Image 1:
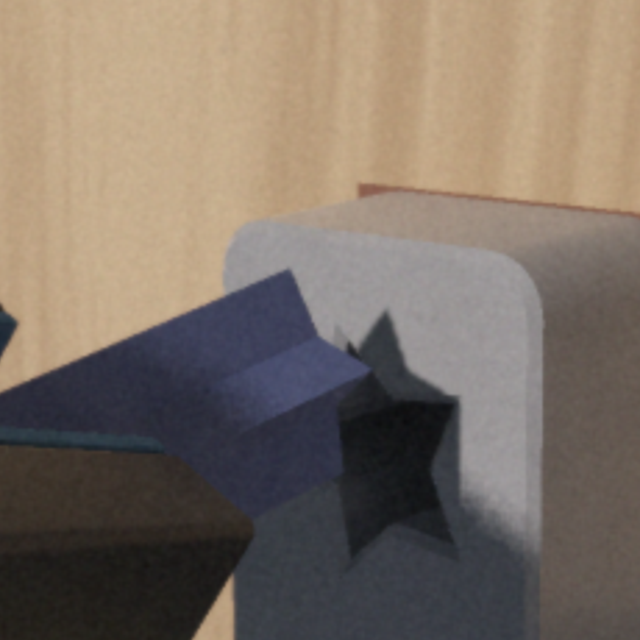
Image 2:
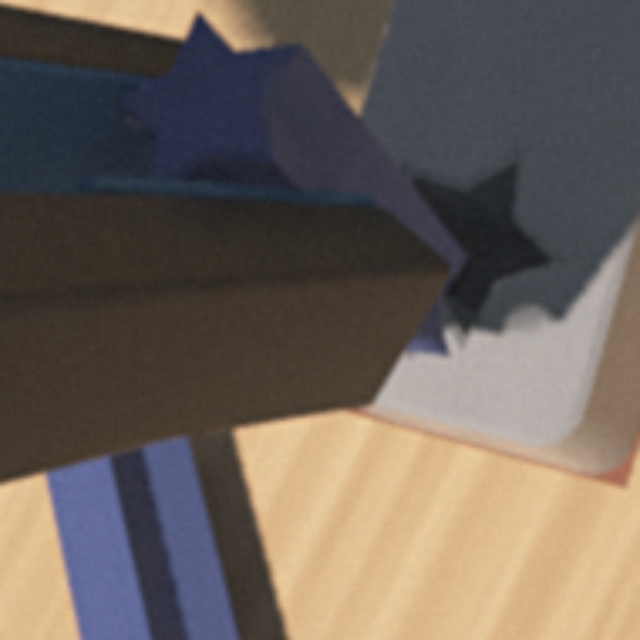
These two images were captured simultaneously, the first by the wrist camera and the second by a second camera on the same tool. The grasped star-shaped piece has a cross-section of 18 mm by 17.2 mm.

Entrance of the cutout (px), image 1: (370, 459)
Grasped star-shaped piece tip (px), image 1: (297, 370)
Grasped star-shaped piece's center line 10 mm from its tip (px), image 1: (213, 409)
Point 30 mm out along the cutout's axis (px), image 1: (123, 540)
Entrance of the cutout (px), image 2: (461, 240)
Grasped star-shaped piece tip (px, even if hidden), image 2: (392, 305)
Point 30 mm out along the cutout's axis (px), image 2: (350, 158)
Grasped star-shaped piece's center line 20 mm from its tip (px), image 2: (323, 230)
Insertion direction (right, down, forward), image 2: [0.43, 0.27, 0.86]
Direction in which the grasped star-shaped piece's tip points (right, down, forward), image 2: [0.37, 0.39, 0.84]
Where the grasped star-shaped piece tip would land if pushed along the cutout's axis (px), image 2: (428, 327)
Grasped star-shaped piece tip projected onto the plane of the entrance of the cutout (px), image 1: (377, 348)

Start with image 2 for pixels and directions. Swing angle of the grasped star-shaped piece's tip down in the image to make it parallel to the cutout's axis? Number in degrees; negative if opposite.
-7

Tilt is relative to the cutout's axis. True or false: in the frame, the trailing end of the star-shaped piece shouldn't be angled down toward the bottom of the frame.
False

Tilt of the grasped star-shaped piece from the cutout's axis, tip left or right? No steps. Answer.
Left

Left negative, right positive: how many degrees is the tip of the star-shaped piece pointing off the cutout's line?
-4°

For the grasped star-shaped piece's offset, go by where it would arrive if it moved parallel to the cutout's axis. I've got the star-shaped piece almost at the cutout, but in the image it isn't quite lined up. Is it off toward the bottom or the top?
bottom

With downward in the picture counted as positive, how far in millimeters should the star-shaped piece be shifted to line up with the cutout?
-9.5 mm

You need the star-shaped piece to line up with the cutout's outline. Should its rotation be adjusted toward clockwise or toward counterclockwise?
It should be adjusted toward counterclockwise.

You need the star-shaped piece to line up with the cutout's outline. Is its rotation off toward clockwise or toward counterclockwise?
It's off toward clockwise.

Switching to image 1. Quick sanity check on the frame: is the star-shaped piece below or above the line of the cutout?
Above

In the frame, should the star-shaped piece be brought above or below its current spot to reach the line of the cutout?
Below

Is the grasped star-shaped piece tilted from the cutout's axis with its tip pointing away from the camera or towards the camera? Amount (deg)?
Towards, 4°

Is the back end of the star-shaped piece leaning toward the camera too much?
No
